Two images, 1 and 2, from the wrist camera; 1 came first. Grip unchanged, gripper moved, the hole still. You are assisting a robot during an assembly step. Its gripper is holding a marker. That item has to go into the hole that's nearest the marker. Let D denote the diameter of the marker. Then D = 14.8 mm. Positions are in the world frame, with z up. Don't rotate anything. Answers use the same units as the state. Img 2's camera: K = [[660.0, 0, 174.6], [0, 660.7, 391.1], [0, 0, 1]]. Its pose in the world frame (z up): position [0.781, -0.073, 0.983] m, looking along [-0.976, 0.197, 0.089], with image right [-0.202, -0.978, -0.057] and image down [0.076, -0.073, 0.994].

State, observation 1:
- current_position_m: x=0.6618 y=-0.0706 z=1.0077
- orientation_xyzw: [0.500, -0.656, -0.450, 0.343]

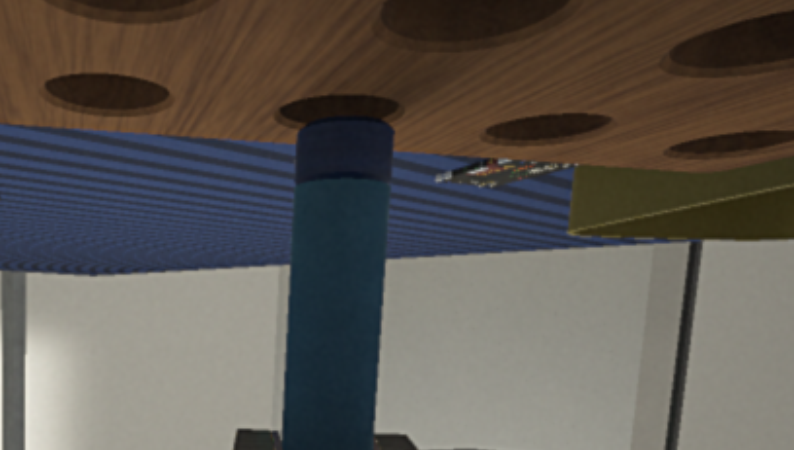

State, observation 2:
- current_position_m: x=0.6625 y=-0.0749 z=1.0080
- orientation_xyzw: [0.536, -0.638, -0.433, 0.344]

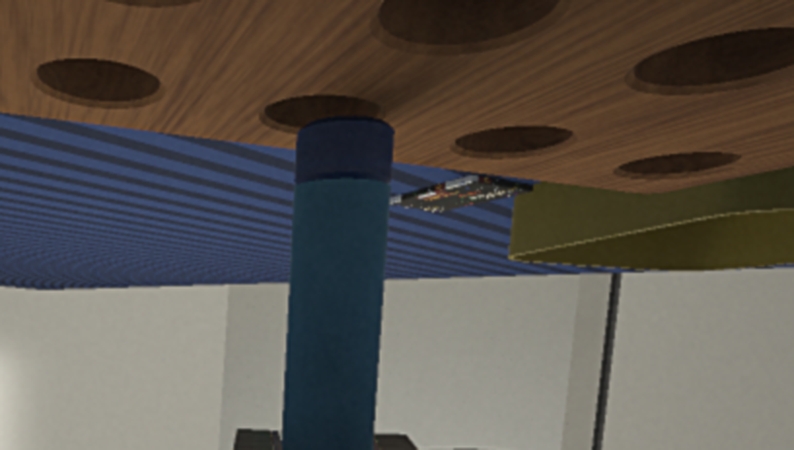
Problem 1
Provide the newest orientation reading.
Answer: [0.536, -0.638, -0.433, 0.344]
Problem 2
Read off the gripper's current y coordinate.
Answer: -0.0749 m
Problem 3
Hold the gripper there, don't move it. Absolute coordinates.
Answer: x=0.6625 y=-0.0749 z=1.0080
